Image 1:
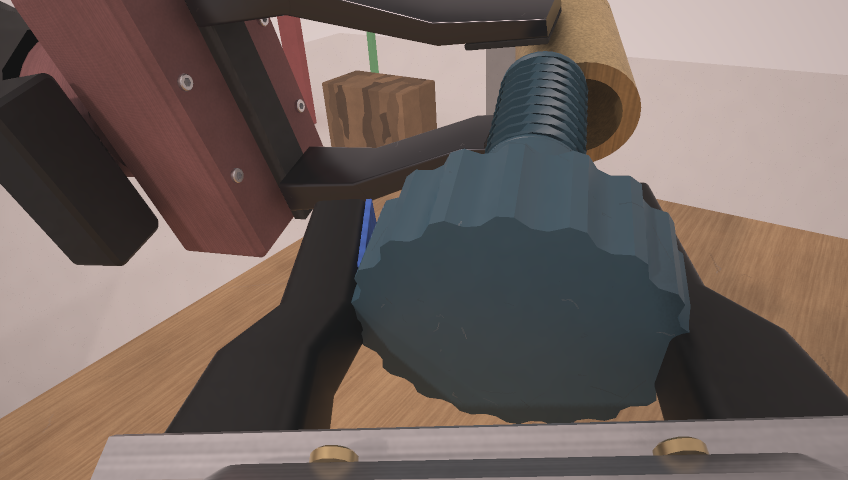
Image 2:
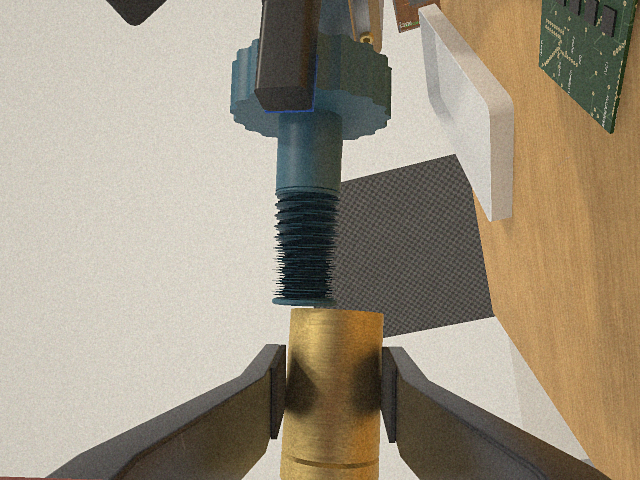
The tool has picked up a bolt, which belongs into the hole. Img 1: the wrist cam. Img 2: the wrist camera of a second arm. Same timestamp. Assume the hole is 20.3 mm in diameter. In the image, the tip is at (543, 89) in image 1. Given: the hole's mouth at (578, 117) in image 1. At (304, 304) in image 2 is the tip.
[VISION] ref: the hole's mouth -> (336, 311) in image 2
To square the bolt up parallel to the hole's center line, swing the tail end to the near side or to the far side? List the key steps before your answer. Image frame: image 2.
Tip at (304, 304)
50 mm back along its center line: (309, 137)
If it were straight, that would be at (314, 144)
The difference has a component of 7.6 px to the near side
At about 1.33 px/mm, that's 7.6 / 1.33 = 5.7 mm
Its tail end leans asin(5.7 / 50) = 7° that way, so its tip points to the far side
=> far side

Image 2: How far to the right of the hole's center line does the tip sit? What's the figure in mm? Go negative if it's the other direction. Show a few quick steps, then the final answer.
Tip at (304, 304), hole at (336, 311)
Gap along the axis ≈ 1.2 mm
Pushed straight in, it lands at (304, 308)
Its miss has a component of 32.8 px left
Scale that way ≈ 3.33 px/mm
Offset = 32.8 / 3.33 = 9.8 mm
=> -9.8

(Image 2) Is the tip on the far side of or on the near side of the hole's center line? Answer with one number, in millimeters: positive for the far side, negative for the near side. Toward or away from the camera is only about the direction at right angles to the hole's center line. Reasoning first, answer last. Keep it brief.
Image 2: tip at (304, 304), hole at (336, 311)
Image 1: tip at (543, 89), hole at (578, 117)
Let g be the gap along the axis, d the offset away from image 2's camera, and s the offset to the right in image 2
s ≈ -9.9 mm
In image 2 it looks 1.6 mm out along the axis: 1.0 g - 0.05 d = 1.6
In image 1 it looks -6.5 mm across the axis (right is positive): 1.0 d - 0.06 s = -6.5
Solving: g = 1.2 mm, d = -7.1 mm
=> -7.1

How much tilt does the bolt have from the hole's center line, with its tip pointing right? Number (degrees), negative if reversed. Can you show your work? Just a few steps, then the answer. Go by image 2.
Tip at (304, 304)
50 mm back along its center line: (309, 137)
If it were straight, that would be at (314, 144)
The difference has a component of 4.1 px left
At about 3.25 px/mm, that's 4.1 / 3.25 = 1.3 mm
Its tail end leans asin(1.3 / 50) = 1° that way, so its tip points right
=> 1

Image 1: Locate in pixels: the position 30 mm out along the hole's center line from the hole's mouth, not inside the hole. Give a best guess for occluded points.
(592, 199)

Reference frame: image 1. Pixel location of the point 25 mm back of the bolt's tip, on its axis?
(534, 154)

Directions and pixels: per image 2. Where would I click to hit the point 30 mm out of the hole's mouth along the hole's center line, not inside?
(341, 217)

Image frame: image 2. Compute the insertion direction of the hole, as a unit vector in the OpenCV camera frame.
[-0.06, 0.98, -0.19]

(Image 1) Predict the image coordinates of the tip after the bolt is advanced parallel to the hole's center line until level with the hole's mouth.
(542, 86)
